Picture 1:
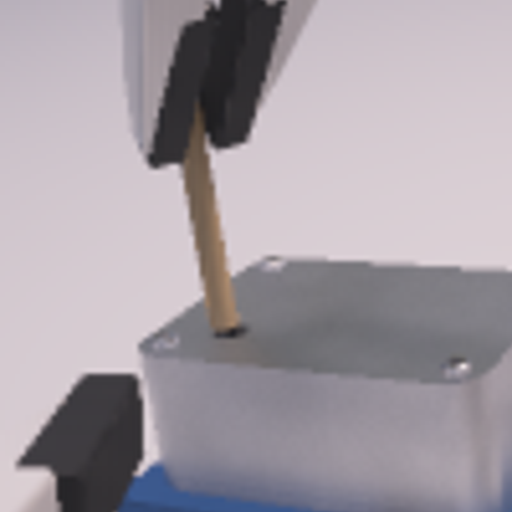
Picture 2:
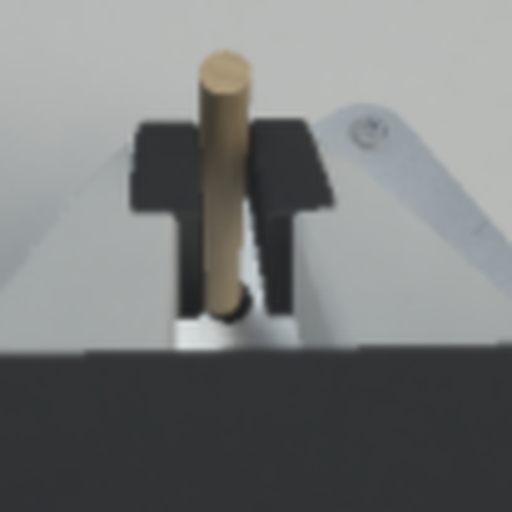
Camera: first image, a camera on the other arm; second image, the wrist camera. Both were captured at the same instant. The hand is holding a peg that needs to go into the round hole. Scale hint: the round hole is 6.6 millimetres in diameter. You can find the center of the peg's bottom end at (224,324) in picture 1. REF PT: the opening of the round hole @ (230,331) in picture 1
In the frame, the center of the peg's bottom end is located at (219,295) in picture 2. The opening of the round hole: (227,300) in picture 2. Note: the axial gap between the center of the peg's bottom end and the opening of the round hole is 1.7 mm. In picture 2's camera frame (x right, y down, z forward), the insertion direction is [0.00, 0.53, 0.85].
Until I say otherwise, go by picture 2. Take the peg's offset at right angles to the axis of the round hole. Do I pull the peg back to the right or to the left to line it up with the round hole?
right

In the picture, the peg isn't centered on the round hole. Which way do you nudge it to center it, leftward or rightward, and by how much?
Rightward, 1.0 mm

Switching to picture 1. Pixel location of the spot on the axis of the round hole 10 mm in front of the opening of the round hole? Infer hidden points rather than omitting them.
(221,280)

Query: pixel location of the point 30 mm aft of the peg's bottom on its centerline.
(195,165)

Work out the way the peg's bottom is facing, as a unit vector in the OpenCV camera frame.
[0.13, 0.92, 0.37]

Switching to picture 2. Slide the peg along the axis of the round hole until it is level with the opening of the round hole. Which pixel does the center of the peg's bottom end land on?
(219,300)

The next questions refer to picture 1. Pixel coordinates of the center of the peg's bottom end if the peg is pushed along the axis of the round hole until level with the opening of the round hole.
(225,333)

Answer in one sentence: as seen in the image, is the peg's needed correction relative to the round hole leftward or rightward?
Its needed correction is rightward.

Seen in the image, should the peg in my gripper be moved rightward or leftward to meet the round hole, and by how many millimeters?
Rightward, 1.0 mm
